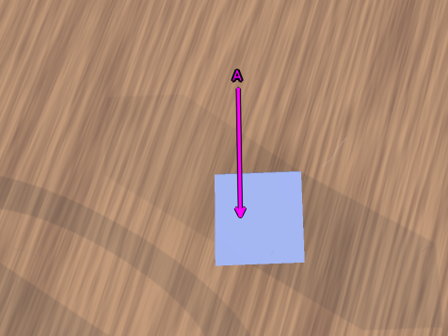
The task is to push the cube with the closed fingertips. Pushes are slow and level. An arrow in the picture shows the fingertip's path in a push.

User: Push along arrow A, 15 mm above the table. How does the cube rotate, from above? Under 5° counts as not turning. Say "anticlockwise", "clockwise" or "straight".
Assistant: anticlockwise
